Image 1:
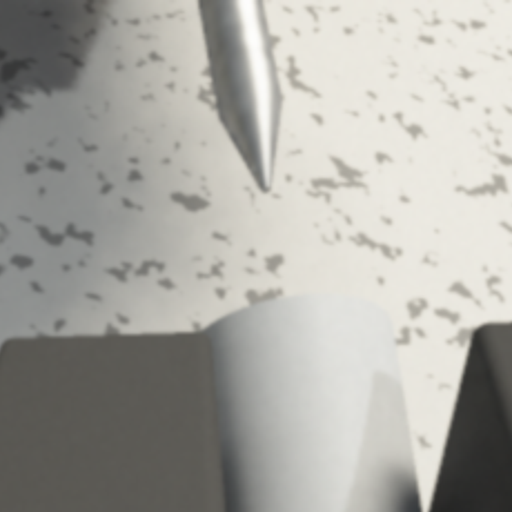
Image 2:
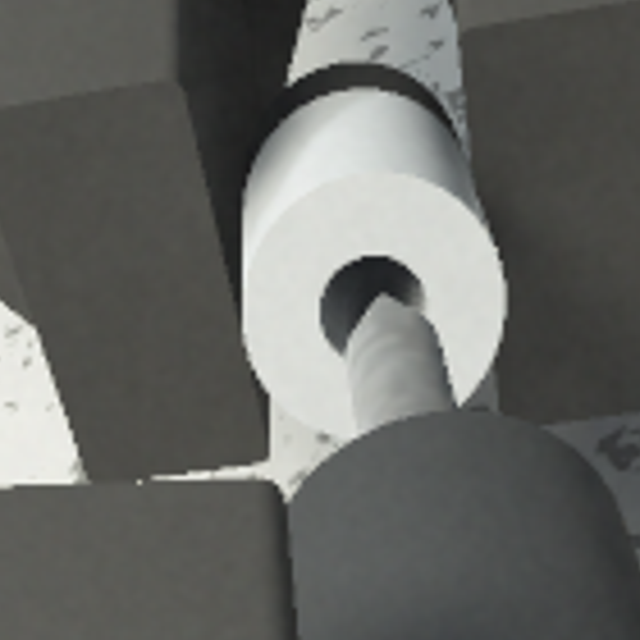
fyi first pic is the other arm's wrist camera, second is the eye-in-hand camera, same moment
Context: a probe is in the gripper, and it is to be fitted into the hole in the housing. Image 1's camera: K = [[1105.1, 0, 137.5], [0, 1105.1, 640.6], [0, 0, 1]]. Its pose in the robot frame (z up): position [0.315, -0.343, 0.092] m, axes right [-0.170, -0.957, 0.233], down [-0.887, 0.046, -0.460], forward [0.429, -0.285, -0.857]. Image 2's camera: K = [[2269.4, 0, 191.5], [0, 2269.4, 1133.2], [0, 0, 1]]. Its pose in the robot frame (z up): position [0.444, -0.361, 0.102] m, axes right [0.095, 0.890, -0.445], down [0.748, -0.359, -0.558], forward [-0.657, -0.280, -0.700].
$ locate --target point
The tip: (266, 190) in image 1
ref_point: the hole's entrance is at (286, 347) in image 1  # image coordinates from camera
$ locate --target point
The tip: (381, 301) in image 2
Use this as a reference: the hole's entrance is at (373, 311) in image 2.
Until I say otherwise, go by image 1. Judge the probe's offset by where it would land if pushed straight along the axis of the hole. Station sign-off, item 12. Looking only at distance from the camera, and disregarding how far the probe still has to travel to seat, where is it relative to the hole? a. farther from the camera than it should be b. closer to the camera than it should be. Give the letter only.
b

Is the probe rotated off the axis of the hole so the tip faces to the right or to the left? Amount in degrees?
2° right
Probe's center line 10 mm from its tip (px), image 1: (237, 41)
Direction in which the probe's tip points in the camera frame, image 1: [0.13, 0.95, -0.29]
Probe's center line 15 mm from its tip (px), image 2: (417, 462)
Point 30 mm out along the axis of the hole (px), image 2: (412, 575)
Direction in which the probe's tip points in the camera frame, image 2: [-0.02, -0.65, 0.76]
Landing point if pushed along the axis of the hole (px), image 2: (373, 249)
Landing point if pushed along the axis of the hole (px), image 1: (285, 325)

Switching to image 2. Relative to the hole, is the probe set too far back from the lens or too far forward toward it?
Too far forward toward the lens, 3 mm.

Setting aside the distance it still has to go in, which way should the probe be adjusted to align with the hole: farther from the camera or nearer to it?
Farther
